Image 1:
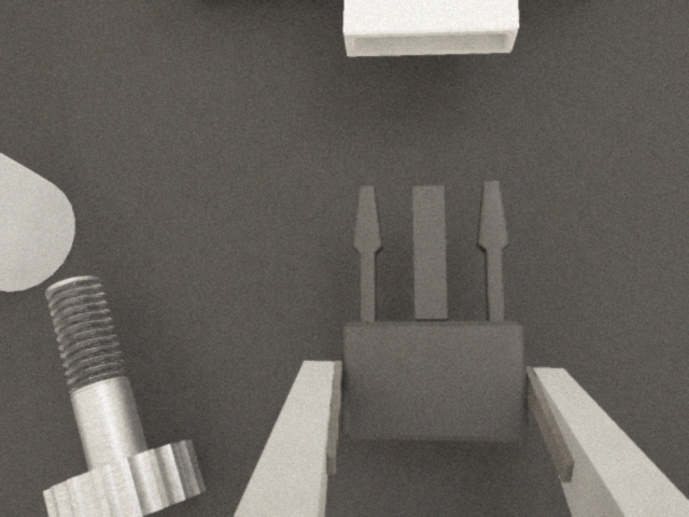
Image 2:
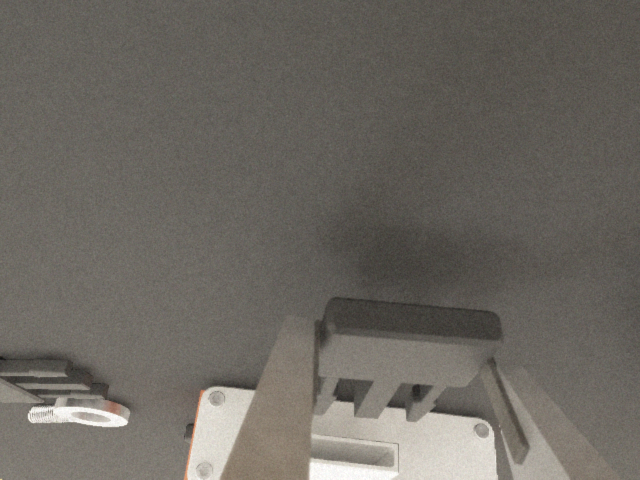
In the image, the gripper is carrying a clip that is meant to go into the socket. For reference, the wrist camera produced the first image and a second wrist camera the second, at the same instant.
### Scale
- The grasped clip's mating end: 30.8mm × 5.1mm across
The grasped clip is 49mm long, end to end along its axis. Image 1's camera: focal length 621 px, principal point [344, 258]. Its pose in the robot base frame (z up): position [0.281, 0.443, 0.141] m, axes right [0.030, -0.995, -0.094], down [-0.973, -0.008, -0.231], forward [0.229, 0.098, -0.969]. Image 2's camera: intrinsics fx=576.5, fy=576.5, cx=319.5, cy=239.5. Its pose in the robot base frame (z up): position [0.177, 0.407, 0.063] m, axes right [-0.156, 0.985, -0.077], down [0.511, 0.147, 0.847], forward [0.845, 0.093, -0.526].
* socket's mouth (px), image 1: [429, 43]
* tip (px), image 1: [428, 186]
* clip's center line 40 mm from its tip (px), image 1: [432, 388]
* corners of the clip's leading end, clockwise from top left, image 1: [358, 186], [499, 180], [497, 187], [361, 192]
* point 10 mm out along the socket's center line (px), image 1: [429, 88]
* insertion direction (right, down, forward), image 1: [0.03, -0.97, 0.23]
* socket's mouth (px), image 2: [342, 451]
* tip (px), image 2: [365, 409]
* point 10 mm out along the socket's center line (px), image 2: [349, 444]
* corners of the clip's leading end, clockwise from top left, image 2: [312, 395], [416, 403], [417, 422], [312, 415]
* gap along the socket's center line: 29.3 mm
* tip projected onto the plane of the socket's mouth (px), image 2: [343, 434]
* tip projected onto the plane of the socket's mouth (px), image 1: [428, 57]
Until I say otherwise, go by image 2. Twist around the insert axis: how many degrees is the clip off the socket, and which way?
2°, counterclockwise
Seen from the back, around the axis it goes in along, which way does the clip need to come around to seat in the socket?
Clockwise
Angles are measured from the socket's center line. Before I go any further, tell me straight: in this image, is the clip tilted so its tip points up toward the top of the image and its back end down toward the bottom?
No
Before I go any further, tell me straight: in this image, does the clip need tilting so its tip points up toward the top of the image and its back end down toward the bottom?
Yes
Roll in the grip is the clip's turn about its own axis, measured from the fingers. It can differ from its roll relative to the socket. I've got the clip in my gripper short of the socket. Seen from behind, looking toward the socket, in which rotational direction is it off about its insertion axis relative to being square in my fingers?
Counter-clockwise
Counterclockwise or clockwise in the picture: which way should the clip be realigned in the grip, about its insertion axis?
clockwise
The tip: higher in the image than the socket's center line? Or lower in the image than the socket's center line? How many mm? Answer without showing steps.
higher, 5.0 mm
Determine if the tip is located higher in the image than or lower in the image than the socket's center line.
higher
